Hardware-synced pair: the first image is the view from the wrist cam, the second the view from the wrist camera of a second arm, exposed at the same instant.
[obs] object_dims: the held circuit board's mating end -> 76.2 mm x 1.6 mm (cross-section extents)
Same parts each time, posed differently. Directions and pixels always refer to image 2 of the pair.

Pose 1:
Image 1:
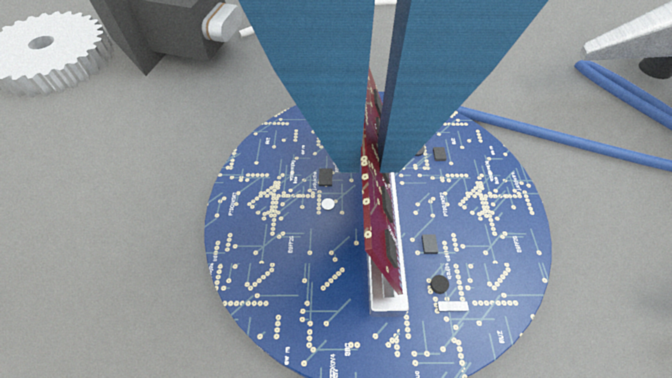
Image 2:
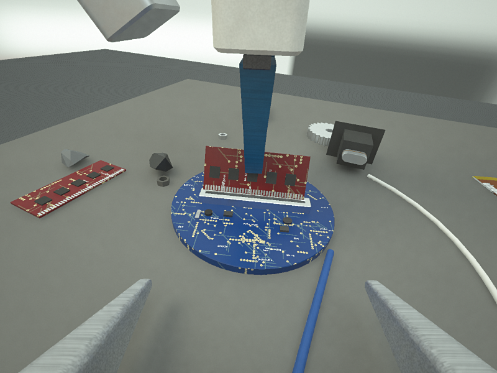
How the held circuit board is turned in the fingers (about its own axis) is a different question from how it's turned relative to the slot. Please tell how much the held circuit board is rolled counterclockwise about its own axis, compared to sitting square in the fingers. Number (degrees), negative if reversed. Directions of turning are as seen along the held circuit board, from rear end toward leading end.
0

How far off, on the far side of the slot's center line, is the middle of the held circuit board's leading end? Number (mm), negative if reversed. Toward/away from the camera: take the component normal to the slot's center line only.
-3

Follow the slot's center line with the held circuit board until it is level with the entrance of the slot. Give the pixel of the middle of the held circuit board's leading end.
[252, 198]

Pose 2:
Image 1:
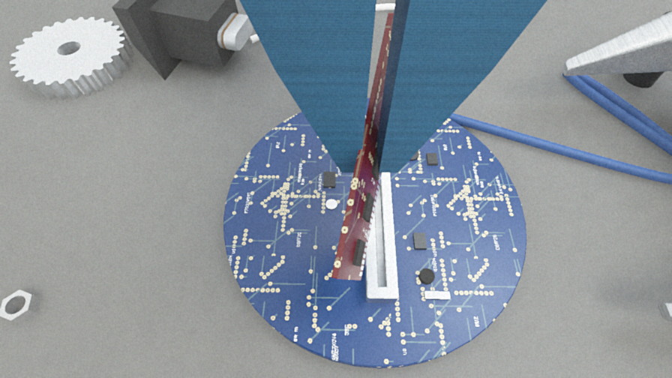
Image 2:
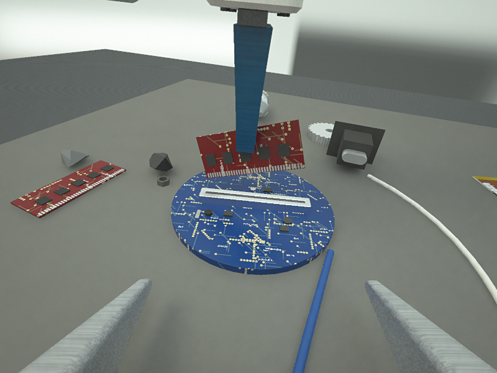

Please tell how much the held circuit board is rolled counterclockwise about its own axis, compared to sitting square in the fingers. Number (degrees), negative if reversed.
-12

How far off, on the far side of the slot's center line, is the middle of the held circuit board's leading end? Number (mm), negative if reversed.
1

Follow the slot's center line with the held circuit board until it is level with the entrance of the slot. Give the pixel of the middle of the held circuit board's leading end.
[250, 195]

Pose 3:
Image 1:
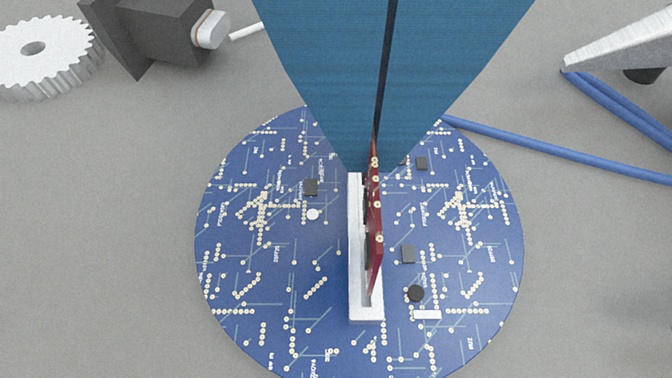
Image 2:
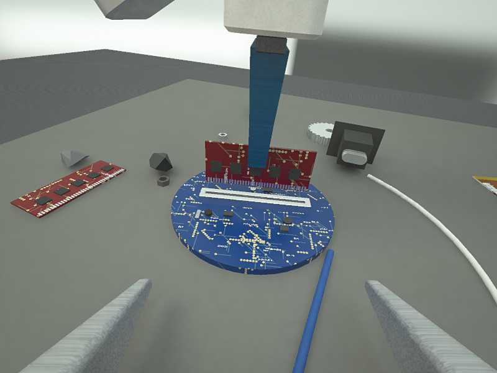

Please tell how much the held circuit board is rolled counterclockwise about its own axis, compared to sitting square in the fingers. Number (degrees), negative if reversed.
0

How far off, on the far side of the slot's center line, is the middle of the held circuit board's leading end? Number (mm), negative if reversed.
0

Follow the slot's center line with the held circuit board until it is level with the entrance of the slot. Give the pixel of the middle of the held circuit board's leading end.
[255, 196]

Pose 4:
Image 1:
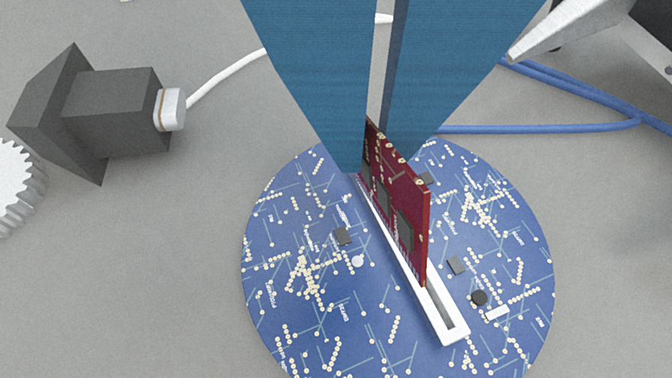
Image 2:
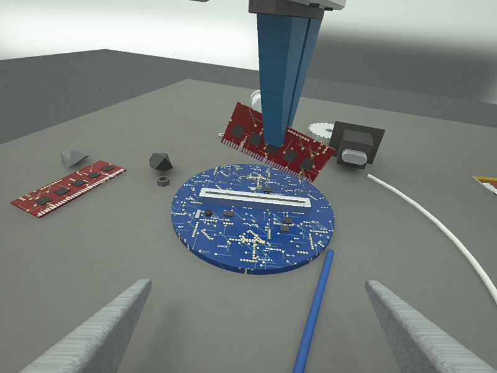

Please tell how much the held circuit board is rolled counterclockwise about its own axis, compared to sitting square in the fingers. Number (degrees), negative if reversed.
17

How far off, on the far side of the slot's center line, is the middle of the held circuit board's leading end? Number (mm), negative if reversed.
12

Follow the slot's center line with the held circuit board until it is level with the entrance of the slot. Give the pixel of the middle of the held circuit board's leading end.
[263, 189]

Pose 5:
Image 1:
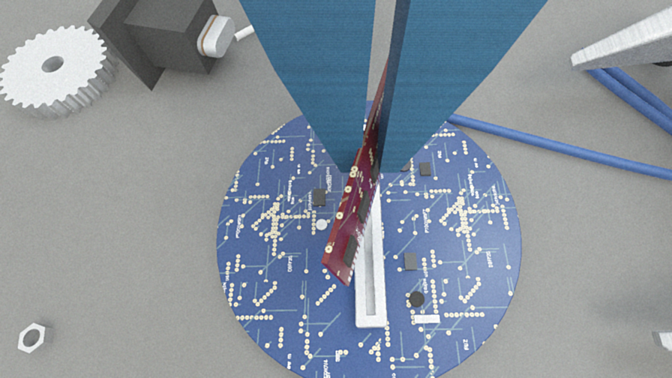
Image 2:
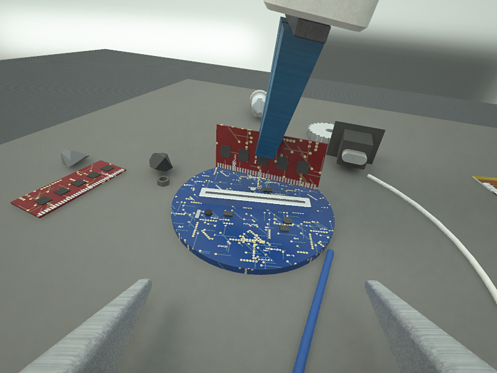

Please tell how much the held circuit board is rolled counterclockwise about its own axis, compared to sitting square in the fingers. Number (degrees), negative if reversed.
-17

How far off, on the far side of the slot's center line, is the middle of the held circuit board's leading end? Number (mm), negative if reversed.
-3

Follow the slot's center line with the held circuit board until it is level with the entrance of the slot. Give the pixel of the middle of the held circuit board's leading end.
[260, 200]
